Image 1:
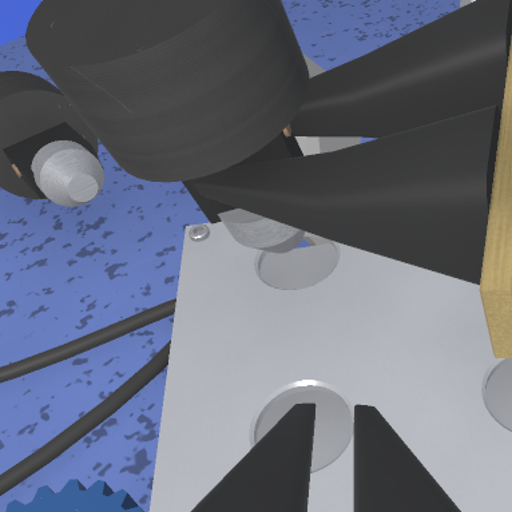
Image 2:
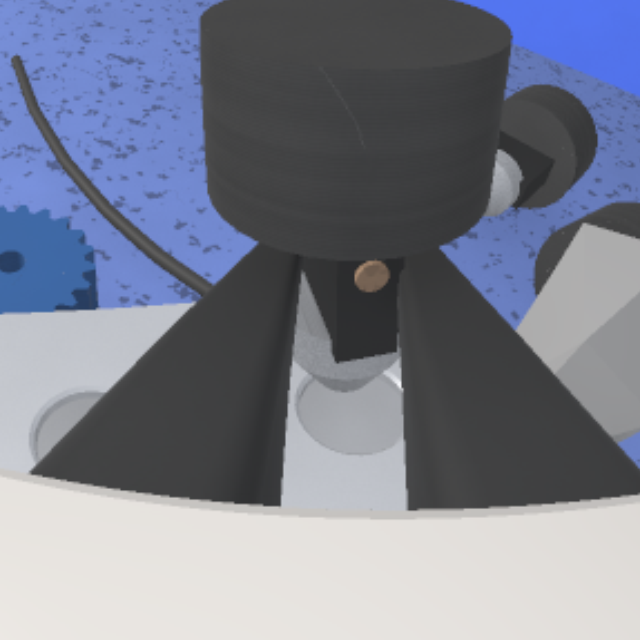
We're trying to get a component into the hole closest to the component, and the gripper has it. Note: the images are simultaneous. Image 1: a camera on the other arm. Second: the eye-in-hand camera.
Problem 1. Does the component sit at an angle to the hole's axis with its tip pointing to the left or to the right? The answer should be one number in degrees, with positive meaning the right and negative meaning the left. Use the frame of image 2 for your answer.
6
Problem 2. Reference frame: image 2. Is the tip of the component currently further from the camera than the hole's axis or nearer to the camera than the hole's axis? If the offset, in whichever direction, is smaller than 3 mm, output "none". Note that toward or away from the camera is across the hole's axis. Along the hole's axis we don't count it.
none
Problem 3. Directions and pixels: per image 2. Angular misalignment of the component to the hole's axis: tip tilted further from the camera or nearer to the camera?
Nearer
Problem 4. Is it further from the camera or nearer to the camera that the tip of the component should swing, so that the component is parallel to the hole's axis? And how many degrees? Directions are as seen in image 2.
7° further
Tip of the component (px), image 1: x=285, y=237
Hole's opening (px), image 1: x=297, y=257
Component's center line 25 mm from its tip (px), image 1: x=251, y=178
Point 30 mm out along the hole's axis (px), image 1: x=275, y=185
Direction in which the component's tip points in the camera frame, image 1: [0.23, 0.55, 0.80]
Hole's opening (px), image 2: x=354, y=404
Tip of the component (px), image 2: x=343, y=372
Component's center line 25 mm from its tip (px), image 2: x=345, y=285
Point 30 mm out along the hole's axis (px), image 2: x=371, y=324
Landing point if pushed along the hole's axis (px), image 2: x=338, y=403
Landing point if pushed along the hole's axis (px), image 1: x=294, y=266
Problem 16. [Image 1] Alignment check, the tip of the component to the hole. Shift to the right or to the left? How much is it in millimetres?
1.8 mm right
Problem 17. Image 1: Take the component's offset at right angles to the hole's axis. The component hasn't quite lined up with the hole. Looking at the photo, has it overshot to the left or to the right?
It has overshot to the left.
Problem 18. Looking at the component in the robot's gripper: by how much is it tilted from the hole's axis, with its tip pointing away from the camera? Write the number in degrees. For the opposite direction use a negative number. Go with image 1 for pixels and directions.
1
